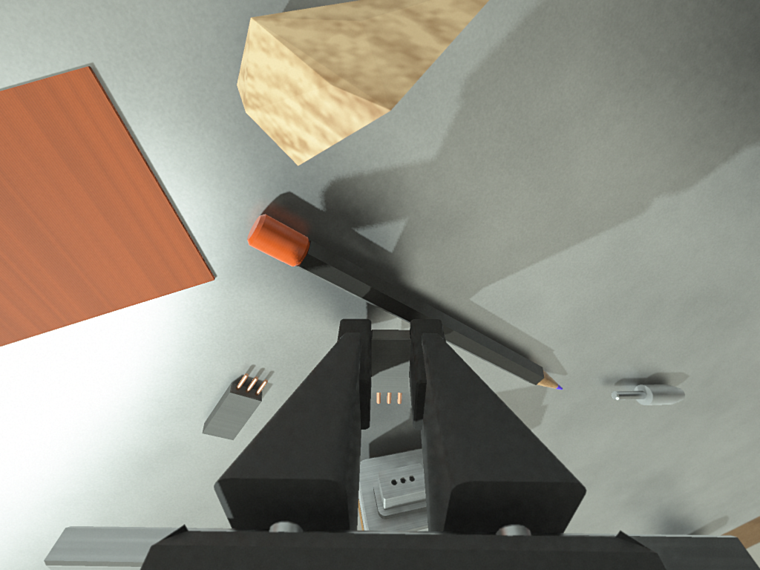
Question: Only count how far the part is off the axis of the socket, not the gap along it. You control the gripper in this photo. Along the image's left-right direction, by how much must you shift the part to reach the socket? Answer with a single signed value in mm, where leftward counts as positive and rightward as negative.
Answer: -6.1 mm

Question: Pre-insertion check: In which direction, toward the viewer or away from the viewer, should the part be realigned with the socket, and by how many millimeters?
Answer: Toward the viewer, 4.4 mm

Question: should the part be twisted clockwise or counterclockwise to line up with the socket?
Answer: counterclockwise

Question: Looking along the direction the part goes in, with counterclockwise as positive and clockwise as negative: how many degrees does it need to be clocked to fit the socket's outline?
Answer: 13°
